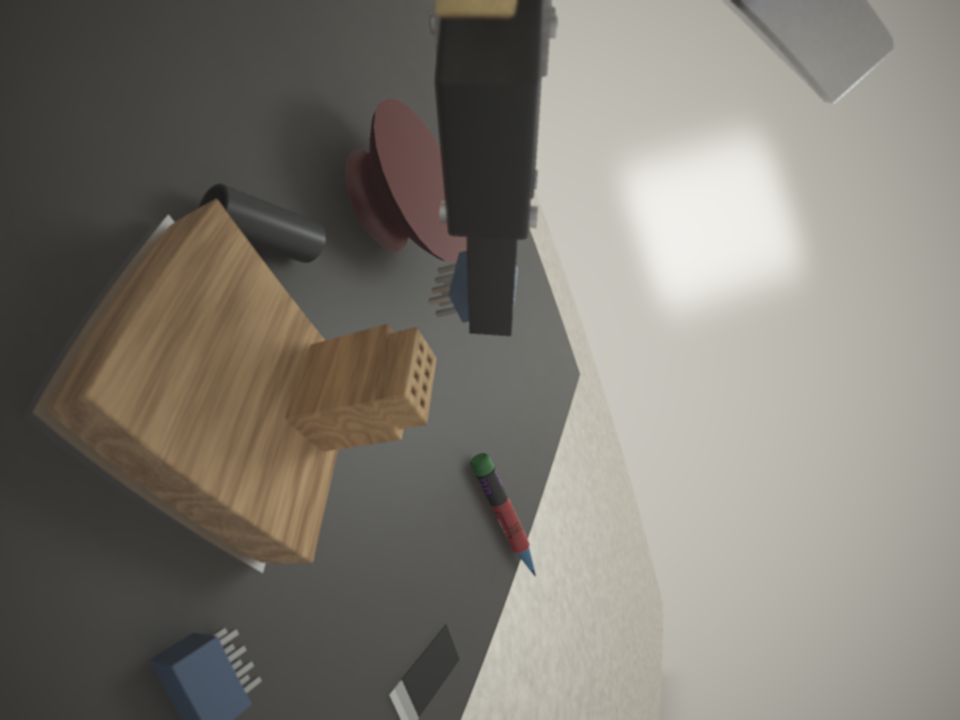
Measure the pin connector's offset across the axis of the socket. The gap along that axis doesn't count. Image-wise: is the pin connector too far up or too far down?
Too far up
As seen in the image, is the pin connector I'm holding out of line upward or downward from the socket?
upward
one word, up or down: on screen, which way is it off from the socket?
up
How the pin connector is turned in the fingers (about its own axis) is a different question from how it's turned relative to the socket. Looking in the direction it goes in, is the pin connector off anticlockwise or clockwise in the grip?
clockwise
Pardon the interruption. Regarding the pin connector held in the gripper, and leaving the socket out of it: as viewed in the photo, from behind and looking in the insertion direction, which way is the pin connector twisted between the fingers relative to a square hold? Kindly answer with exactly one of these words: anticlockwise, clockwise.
clockwise
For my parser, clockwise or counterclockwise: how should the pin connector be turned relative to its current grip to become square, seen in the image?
counterclockwise
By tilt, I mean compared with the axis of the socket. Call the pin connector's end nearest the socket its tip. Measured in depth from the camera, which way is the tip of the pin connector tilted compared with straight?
Away from the camera
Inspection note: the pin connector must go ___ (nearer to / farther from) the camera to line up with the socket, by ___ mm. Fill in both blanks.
Nearer to, 24.3 mm
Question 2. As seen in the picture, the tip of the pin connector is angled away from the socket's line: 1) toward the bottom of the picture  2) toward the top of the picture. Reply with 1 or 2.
2
